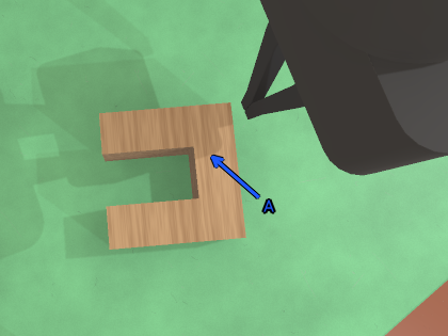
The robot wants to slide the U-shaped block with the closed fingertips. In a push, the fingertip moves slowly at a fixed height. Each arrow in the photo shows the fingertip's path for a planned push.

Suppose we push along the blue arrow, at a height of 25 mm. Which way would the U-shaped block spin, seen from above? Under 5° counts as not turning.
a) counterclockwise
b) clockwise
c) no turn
a
